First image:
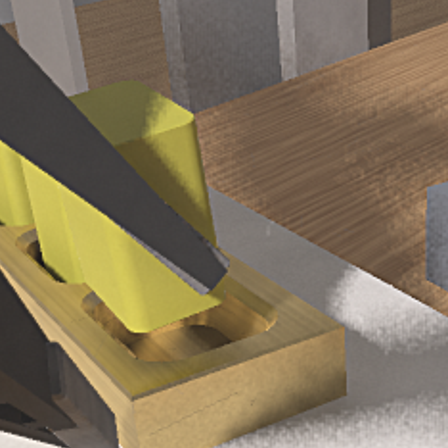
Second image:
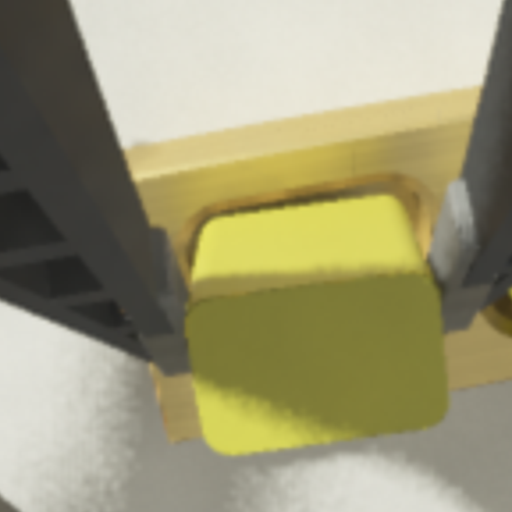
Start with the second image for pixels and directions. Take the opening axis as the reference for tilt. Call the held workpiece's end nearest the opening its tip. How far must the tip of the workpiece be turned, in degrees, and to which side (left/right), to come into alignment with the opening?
3 degrees, left
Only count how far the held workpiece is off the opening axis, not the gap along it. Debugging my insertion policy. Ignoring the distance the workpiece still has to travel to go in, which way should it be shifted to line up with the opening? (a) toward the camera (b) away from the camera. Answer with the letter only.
b
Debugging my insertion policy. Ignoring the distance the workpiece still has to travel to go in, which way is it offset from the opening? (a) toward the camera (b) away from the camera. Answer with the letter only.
a
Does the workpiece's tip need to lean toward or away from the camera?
It needs to lean toward the camera.
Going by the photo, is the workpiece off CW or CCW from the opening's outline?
It's off 2° CW.
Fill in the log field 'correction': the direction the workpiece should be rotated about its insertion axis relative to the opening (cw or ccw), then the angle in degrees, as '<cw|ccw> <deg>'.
ccw 2
